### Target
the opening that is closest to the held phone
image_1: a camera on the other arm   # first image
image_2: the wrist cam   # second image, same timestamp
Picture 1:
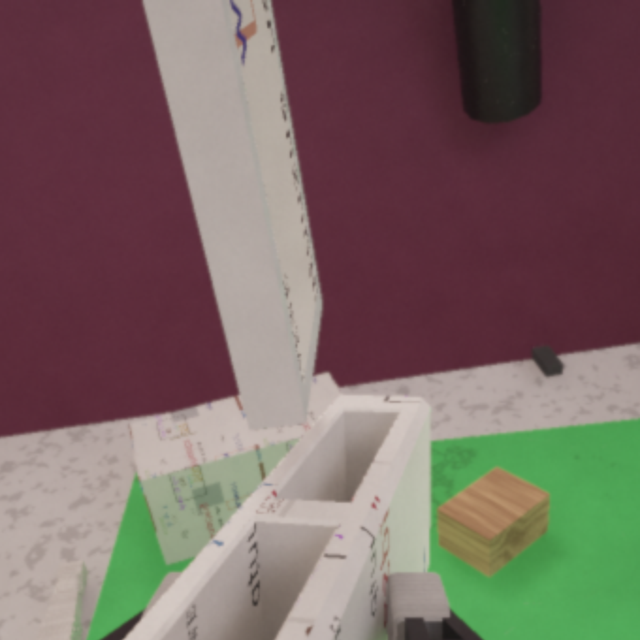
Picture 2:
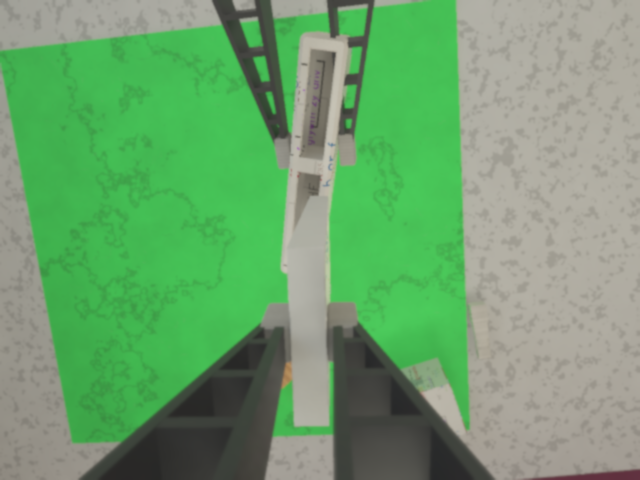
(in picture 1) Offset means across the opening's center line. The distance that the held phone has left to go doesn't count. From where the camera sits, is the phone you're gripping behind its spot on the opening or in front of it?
Behind
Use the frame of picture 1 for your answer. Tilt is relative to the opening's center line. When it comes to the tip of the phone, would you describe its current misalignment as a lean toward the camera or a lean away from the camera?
Away
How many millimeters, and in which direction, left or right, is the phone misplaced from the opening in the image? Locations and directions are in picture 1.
10 mm, left
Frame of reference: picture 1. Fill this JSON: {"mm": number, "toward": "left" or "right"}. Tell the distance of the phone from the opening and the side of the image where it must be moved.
{"mm": 10, "toward": "right"}
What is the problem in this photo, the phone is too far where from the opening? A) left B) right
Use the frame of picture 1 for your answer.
A
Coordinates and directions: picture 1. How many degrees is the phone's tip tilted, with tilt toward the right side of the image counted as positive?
7°
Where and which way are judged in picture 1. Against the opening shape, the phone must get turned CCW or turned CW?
CW
